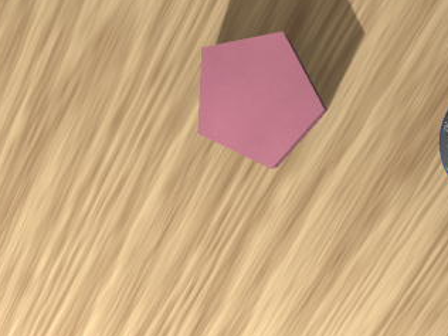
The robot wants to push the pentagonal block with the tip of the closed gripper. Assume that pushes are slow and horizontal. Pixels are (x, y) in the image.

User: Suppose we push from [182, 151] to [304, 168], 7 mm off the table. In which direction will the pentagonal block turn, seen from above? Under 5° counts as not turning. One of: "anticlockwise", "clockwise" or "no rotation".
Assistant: anticlockwise

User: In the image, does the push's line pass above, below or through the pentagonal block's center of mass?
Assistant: Below it

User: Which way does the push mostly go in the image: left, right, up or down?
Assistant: right
